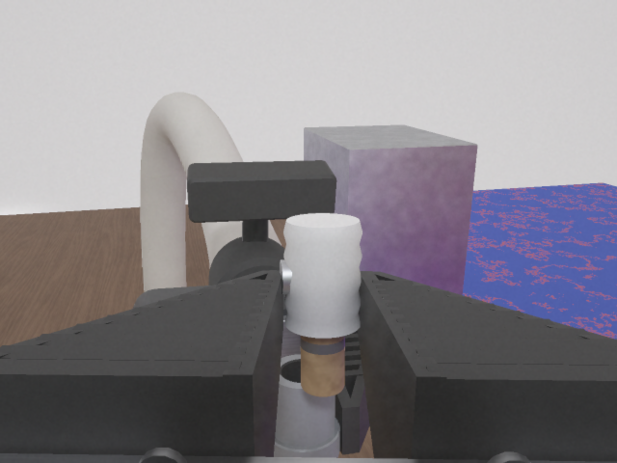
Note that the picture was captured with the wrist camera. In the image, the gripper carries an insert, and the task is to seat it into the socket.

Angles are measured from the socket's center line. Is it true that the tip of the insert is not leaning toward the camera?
No
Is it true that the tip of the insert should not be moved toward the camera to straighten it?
Yes
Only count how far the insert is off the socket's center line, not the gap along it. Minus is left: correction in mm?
-4.9 mm
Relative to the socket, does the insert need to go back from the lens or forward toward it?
Back from the lens, 15.7 mm.
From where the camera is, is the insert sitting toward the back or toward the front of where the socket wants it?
front
